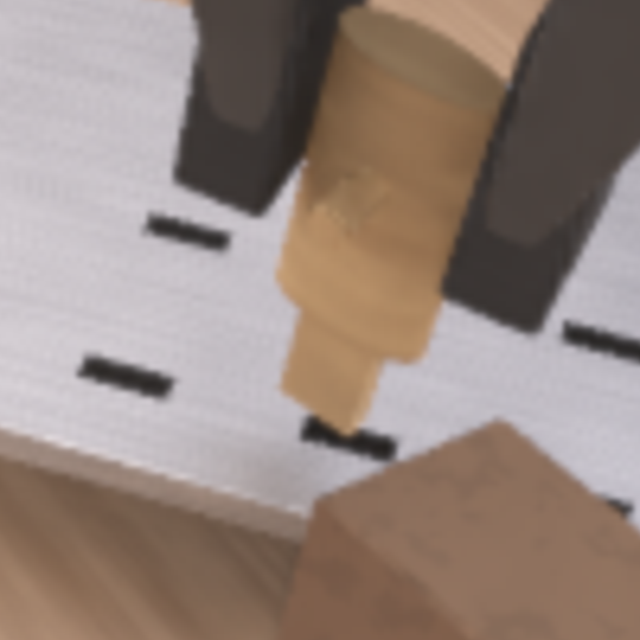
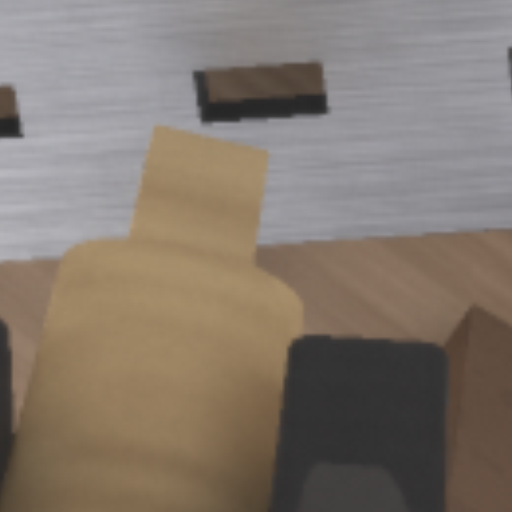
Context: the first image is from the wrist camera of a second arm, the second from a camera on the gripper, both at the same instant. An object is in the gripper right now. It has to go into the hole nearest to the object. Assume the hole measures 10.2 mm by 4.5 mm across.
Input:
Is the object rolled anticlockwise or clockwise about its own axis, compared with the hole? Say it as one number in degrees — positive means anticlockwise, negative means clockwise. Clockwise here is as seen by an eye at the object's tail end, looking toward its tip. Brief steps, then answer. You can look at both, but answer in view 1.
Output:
Across its tip, its midline runs from (288, 383) to (355, 427)
Matched to the hole, that would run from (282, 393) to (361, 417)
So it's rolled about 22° clockwise
Answer: -22
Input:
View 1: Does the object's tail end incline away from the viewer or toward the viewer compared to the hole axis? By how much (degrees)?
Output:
toward, 12 degrees
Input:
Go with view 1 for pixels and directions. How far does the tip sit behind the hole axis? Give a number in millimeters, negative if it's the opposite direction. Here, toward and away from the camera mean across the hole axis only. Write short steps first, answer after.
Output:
View 1: tip at (321, 405), hole at (349, 439)
View 2: tip at (207, 153), hole at (260, 92)
Let g be the gap along the axis, d the offset away from view 1's camera, and s the offset to the right in view 1
s ≈ -3.6 mm
In view 1 it looks 2.7 mm out along the axis: 0.77 g + 0.63 d + 0.01 s = 2.7
In view 2 it looks 5.6 mm out along the axis: 0.44 g - 0.8 d - 0.42 s = 5.6
Solving: g = 5.3 mm, d = -2.2 mm
Answer: -2.2
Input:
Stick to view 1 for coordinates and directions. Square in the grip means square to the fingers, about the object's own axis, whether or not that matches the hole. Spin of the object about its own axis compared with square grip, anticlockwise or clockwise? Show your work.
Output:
Across its tip, its midline runs from (288, 383) to (355, 427)
Square in the fingers, that would run from (284, 388) to (359, 422)
So it's rolled about 12° clockwise
Answer: clockwise
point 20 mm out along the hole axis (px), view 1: (389, 291)
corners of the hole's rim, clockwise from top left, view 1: (306, 413), (399, 439), (393, 465), (298, 438)
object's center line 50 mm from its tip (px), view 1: (425, 58)
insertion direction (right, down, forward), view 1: [-0.07, 0.78, 0.62]
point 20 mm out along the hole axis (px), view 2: (216, 213)
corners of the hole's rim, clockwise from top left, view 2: (192, 70), (321, 61), (329, 114), (200, 123)
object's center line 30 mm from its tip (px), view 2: (153, 442)
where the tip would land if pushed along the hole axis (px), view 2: (219, 123)
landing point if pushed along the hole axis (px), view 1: (311, 442)
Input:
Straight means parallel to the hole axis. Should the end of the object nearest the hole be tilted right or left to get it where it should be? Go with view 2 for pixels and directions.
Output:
right
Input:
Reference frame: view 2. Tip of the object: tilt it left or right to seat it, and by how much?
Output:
Right by 7°
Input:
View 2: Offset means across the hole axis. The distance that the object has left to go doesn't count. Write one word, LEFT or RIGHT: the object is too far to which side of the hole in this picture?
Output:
LEFT
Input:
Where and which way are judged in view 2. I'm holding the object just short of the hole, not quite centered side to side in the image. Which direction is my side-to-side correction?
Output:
Rightward.
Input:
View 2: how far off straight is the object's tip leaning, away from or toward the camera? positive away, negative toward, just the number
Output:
-10°
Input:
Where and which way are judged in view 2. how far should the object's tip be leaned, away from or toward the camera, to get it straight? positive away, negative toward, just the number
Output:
+10°
